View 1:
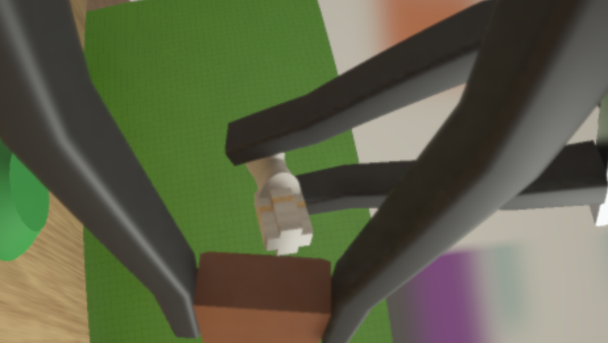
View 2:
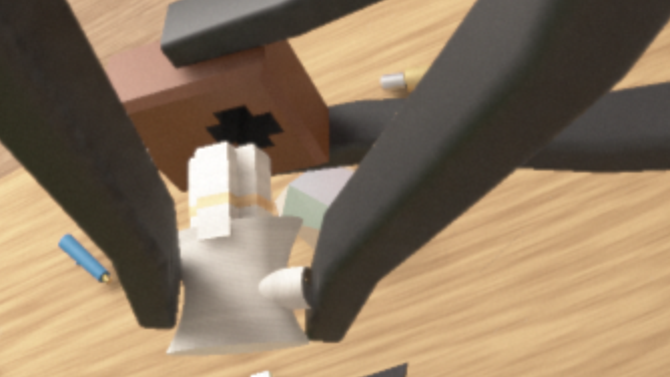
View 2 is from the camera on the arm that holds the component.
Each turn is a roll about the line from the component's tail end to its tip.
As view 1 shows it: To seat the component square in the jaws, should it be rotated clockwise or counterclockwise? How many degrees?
28° counterclockwise

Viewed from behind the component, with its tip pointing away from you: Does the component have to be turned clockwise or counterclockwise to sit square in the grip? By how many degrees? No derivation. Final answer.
28° clockwise

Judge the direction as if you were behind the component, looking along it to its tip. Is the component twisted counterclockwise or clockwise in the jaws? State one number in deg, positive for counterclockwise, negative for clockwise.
28
